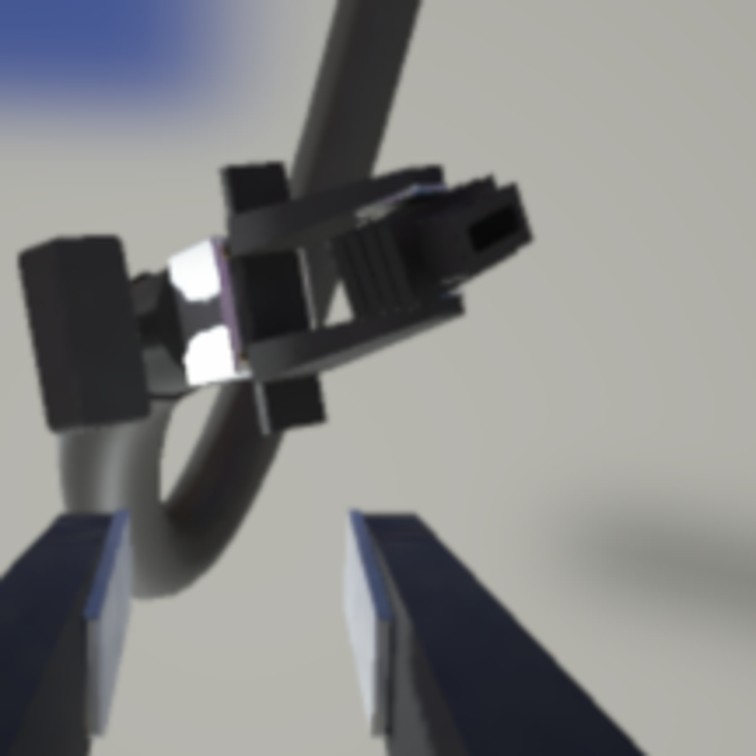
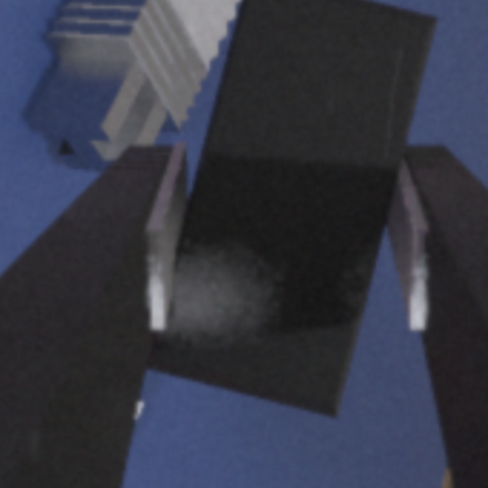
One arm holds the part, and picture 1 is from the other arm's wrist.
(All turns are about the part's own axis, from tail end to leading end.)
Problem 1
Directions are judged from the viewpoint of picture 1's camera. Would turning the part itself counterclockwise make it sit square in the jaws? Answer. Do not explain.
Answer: No
